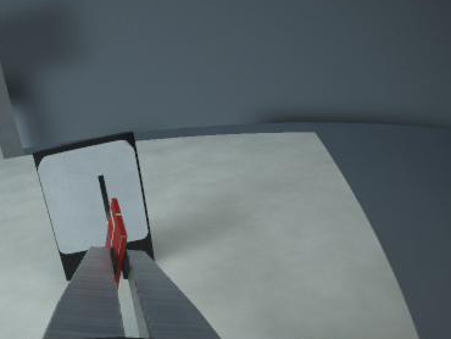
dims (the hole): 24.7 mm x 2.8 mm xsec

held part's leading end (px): (110, 223)
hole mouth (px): (105, 198)
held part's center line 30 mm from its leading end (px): (118, 263)
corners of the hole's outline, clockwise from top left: (97, 175), (103, 174), (112, 219), (107, 220)
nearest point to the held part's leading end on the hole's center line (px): (110, 223)
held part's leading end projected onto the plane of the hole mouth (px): (105, 198)
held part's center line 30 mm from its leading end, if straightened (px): (117, 255)
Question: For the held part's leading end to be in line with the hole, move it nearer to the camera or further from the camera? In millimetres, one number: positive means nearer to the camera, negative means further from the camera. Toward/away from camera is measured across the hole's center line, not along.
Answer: 0.3
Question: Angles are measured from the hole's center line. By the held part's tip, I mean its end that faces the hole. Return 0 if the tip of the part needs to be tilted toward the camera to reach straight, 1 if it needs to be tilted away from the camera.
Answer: 1
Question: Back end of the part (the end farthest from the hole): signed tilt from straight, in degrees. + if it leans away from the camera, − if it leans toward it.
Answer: 6°
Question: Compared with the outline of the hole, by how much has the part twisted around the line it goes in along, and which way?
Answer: Clockwise, 17°.
